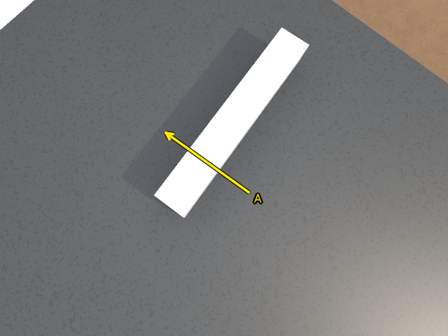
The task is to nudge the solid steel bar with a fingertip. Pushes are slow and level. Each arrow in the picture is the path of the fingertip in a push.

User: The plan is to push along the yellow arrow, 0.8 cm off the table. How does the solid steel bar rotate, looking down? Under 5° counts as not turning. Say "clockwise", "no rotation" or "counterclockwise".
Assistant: clockwise
